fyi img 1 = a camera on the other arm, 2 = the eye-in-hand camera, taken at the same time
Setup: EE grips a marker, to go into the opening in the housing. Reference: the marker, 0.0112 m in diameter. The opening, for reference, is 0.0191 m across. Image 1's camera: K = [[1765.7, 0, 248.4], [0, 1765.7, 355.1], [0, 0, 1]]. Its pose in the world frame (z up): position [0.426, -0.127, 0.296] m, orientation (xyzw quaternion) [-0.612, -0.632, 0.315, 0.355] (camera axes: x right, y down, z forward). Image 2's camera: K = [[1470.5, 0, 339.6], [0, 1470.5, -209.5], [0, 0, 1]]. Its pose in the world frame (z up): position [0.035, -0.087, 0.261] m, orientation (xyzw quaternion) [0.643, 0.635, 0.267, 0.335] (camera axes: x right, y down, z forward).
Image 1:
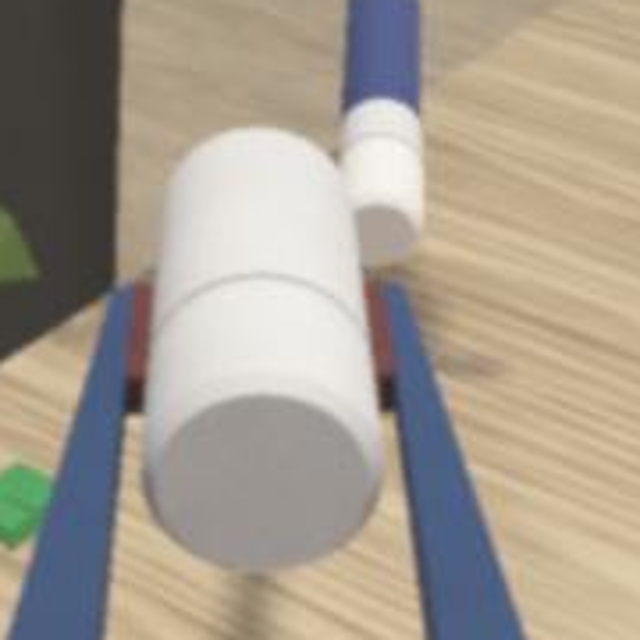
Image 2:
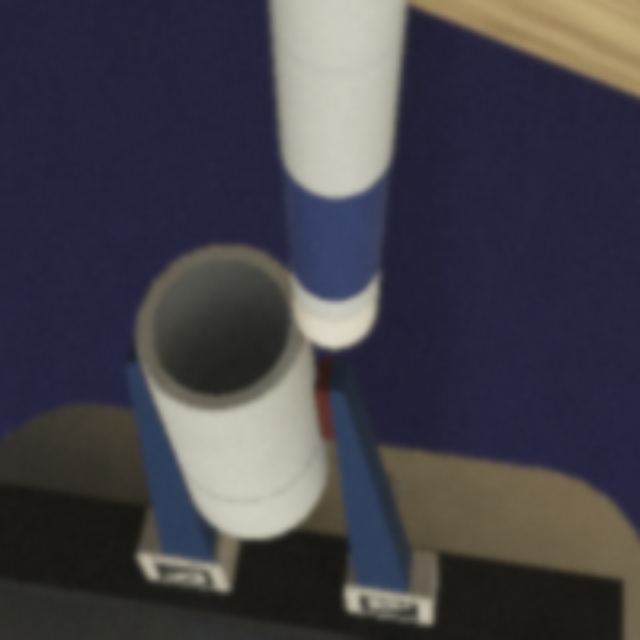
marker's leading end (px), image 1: (378, 233)
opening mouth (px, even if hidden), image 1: (256, 215)
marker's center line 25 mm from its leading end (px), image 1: (381, 129)
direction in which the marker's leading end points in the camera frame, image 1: [-0.07, 0.62, -0.78]
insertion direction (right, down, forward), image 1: [0.01, 0.51, -0.86]
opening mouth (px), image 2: (220, 325)
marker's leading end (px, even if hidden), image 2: (334, 305)
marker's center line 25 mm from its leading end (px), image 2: (335, 251)
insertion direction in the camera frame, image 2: [0.05, 0.67, 0.74]
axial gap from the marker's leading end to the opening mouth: 2.3 mm
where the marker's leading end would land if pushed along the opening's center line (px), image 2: (335, 312)
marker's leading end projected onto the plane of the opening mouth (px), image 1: (380, 242)
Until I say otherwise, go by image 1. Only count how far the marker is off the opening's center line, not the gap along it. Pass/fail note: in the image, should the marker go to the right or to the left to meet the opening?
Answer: To the left
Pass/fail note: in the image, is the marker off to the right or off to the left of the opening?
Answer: Off to the right
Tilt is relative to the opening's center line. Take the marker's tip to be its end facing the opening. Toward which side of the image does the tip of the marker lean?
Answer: Left
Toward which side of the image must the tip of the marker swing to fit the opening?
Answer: Right
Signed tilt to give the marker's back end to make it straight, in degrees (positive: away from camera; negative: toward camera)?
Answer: +7°
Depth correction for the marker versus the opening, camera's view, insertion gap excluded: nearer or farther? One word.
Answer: nearer
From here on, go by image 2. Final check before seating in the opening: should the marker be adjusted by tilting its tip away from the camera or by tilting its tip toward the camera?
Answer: It should be adjusted by tilting its tip 9° toward the camera.
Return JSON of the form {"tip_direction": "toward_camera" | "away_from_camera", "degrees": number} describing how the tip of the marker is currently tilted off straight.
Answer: {"tip_direction": "away_from_camera", "degrees": 9}
